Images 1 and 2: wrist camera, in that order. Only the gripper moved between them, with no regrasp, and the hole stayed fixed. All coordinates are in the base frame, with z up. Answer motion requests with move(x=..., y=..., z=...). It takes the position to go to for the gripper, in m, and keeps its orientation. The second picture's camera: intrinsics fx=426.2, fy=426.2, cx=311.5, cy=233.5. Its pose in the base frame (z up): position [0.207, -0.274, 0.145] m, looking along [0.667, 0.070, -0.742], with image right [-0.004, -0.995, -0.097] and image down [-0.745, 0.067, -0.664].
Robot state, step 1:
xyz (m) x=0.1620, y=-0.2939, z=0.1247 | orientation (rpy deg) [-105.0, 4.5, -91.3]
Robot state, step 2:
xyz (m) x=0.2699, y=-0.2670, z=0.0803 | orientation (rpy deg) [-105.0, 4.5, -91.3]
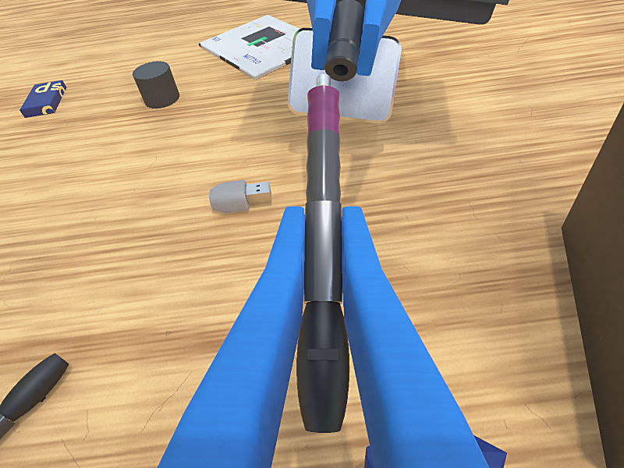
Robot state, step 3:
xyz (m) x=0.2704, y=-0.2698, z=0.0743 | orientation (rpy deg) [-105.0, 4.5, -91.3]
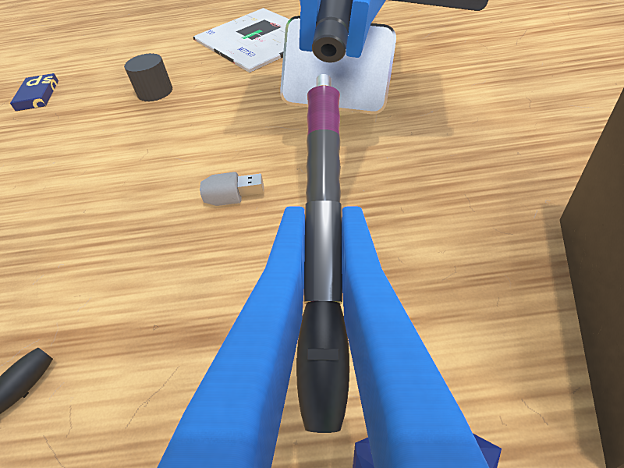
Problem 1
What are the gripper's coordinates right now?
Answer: x=0.2704, y=-0.2698, z=0.0743
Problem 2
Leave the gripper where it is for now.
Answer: move(x=0.2704, y=-0.2698, z=0.0743)
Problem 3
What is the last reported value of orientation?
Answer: [-105.0, 4.5, -91.3]
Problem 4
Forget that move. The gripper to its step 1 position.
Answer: move(x=0.1620, y=-0.2939, z=0.1247)
